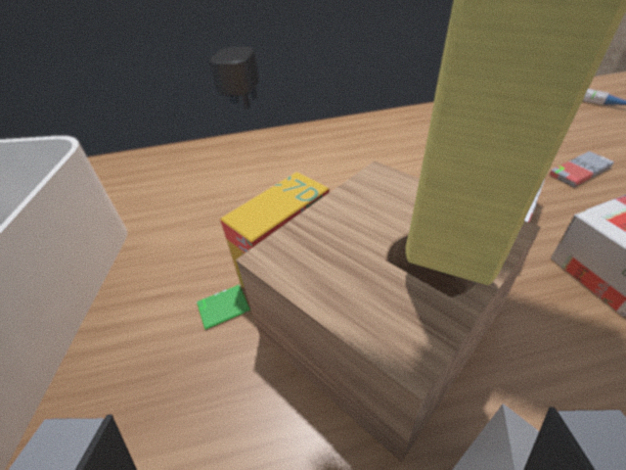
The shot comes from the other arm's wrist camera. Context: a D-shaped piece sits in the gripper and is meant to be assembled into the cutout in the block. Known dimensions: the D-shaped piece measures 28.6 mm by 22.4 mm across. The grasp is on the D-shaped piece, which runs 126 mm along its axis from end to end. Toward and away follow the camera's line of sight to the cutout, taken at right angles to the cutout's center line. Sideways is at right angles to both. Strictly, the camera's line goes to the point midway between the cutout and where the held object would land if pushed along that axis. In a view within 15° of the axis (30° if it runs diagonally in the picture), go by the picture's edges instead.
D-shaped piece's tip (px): (451, 254)
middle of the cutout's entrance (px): (431, 261)
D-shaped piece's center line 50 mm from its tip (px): (502, 101)
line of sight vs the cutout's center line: 44.1°
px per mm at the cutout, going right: 3.0
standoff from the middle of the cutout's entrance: 10.7 mm
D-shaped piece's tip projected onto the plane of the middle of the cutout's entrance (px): (445, 276)
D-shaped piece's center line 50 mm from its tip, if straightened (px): (495, 99)
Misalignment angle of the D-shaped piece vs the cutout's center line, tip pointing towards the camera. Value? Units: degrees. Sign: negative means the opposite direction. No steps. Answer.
-0.5
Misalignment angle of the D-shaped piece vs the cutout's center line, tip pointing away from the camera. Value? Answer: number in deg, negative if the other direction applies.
+0.5
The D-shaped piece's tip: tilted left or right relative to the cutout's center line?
left
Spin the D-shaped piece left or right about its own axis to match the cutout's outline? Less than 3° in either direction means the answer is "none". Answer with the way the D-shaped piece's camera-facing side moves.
left
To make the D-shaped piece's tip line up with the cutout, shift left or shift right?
left
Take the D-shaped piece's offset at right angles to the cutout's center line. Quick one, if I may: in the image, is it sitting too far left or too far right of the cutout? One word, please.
right
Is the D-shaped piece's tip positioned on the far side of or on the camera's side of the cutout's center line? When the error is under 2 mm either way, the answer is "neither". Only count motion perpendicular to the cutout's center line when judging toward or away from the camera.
camera's side
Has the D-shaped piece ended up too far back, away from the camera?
No
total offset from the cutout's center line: 7.8 mm
